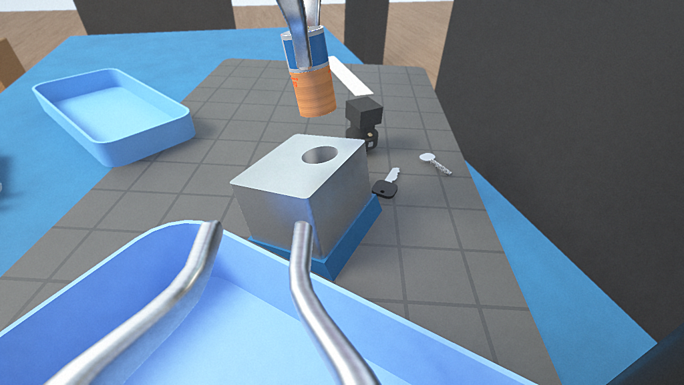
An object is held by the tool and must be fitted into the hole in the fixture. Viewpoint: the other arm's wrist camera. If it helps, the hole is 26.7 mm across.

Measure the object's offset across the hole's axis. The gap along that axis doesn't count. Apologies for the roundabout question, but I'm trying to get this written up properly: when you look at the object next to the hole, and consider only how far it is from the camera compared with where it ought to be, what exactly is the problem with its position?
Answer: It's too far from the camera
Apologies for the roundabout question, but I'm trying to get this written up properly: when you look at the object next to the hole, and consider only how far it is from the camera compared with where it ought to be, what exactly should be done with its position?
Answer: Move it closer to the camera
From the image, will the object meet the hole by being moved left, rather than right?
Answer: Yes
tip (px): (318, 110)
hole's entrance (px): (319, 154)
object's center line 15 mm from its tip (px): (313, 88)
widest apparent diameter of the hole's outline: 37 px
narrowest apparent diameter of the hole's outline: 16 px
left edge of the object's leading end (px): (299, 114)
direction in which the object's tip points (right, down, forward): [0.16, 0.82, 0.54]
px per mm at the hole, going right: 1.4
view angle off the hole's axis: 64°
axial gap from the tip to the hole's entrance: 29.2 mm
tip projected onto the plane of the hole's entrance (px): (325, 148)
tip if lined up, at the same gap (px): (311, 115)
